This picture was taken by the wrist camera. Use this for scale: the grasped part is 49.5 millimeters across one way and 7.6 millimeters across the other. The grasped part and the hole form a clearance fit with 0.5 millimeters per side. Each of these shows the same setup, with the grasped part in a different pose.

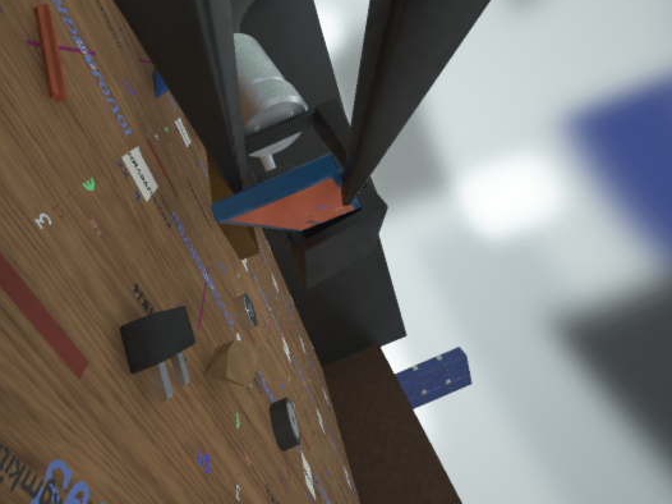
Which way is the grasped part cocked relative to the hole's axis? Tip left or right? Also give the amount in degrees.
Right, 8°
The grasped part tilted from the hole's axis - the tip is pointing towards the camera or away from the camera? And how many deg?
Away, 25°
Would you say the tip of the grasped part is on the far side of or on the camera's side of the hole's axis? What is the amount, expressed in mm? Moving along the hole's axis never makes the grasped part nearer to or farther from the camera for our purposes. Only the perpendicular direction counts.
Camera's side, 2.2 mm
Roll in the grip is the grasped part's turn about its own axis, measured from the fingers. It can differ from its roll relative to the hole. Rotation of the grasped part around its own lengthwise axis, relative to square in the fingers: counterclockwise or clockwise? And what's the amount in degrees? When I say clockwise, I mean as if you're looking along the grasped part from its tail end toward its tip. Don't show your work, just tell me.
Counterclockwise, 22°
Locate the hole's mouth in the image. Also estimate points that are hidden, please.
[332, 219]

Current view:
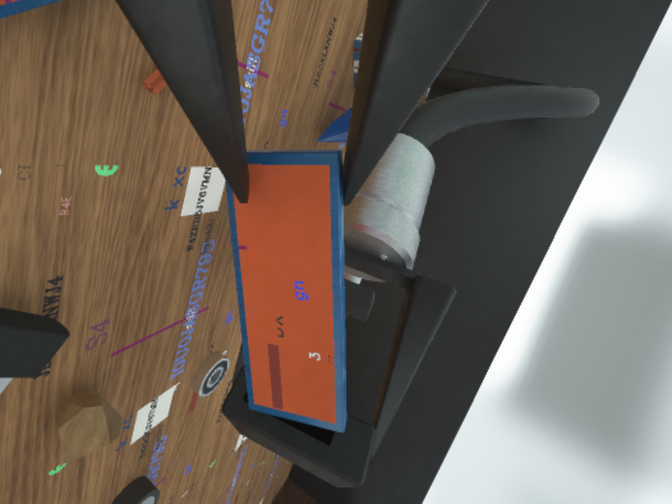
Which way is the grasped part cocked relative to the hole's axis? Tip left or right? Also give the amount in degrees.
Right, 4°
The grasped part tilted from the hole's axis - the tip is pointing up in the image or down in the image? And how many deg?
Down, 34°
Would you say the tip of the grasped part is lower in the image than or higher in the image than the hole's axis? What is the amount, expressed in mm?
Lower, 2.0 mm
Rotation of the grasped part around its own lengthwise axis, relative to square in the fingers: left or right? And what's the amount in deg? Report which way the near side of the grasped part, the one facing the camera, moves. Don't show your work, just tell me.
Left, 19°
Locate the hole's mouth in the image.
[288, 413]

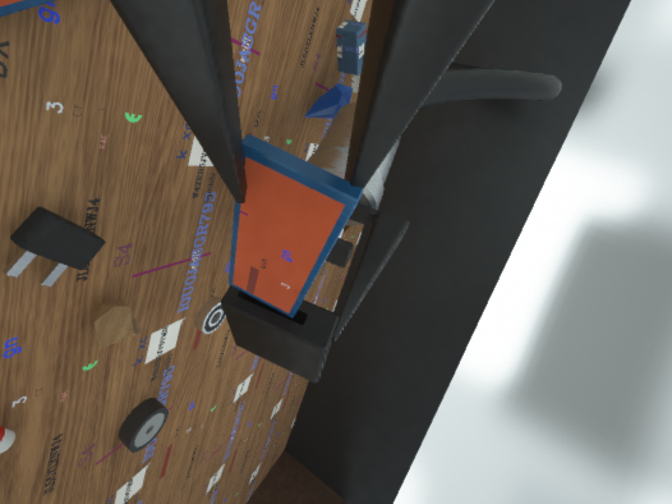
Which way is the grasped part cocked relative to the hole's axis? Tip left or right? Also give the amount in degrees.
Left, 9°
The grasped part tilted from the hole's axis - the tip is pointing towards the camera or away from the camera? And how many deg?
Away, 5°
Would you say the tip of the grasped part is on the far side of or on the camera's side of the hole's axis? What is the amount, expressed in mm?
Far side, 4.1 mm
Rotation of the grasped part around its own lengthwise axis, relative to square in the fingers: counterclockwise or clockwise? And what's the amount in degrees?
Clockwise, 24°
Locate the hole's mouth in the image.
[272, 305]
